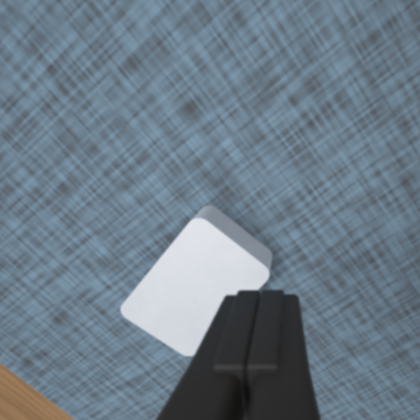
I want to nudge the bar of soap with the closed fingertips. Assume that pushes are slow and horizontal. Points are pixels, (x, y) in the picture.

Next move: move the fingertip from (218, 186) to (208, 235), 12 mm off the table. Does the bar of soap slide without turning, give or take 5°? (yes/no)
yes
